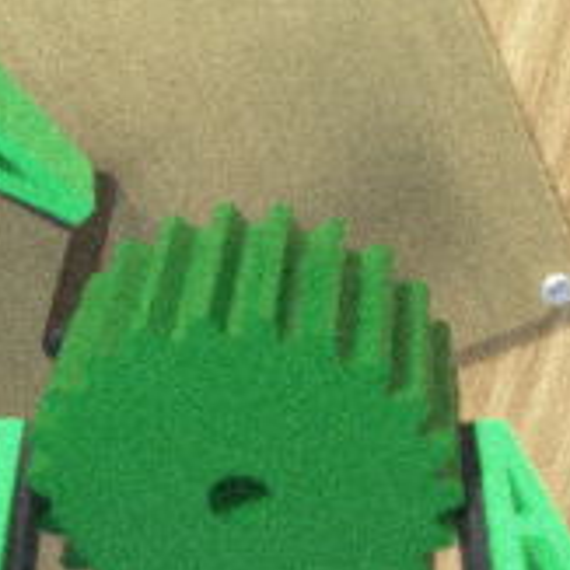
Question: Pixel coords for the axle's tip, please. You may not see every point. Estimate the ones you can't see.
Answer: x=60, y=349
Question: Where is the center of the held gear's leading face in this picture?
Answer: x=260, y=378
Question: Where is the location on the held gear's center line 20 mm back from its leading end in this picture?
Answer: x=243, y=486
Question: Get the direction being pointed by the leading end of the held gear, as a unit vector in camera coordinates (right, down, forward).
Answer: [0.09, -0.64, 0.77]
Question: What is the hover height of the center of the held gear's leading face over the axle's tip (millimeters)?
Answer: 37.3 mm
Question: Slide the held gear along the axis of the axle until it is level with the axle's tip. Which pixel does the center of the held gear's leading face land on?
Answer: x=267, y=221
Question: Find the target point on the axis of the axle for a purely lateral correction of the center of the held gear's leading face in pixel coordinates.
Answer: x=20, y=514
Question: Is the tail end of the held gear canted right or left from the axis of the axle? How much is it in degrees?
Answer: Left, 4°
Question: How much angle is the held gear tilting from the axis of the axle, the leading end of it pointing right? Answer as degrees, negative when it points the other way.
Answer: 4
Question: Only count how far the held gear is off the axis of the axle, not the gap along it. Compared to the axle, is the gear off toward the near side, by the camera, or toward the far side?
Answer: Toward the near side, 27.0 mm.
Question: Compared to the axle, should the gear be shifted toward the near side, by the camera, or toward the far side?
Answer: Toward the far side, 27.0 mm.
